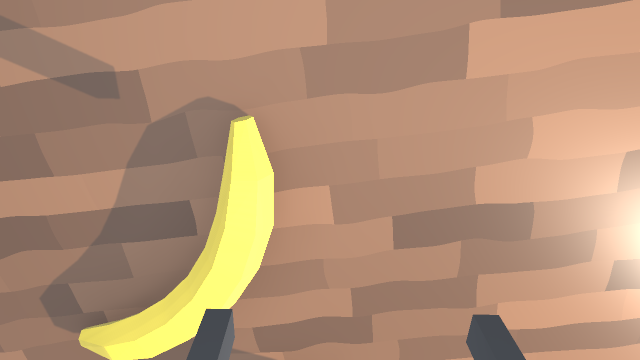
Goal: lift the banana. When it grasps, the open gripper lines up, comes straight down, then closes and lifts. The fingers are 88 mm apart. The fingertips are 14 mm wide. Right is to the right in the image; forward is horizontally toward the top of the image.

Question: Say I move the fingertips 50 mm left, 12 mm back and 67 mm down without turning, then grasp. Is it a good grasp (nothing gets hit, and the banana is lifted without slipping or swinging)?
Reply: Yes

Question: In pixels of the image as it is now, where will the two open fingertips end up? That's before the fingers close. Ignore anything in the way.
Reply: (170, 247) and (330, 251)
